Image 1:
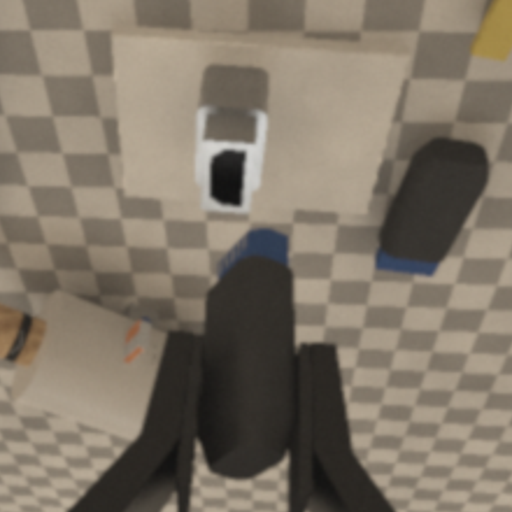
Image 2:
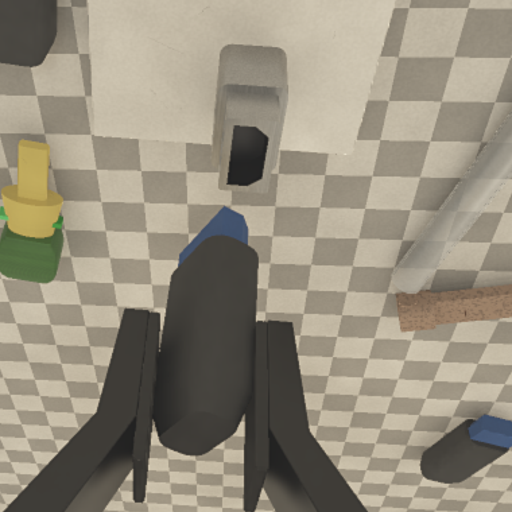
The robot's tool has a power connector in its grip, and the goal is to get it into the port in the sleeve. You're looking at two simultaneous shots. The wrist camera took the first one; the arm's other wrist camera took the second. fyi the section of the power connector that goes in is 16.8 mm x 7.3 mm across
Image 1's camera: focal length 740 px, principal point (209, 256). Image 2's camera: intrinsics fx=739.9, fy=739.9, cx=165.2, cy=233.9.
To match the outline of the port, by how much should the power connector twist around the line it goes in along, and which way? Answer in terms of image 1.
Anticlockwise, 28°.

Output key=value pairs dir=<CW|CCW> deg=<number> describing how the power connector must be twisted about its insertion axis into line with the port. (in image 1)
dir=CCW deg=28

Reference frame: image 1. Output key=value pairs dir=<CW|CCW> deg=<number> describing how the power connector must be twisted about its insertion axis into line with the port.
dir=CCW deg=28

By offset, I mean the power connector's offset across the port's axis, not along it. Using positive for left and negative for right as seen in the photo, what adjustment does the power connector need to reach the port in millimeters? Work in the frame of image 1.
+6 mm

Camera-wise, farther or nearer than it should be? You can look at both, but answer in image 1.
Nearer

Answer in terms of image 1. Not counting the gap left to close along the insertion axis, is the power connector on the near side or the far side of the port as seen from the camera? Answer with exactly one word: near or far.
near

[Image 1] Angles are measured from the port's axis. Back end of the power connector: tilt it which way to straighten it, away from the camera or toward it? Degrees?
Toward the camera, 2°

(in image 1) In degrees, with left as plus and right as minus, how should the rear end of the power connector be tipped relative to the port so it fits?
+2°

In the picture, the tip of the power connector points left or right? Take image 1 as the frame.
left

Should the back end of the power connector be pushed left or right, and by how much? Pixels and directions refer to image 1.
Left, 2°
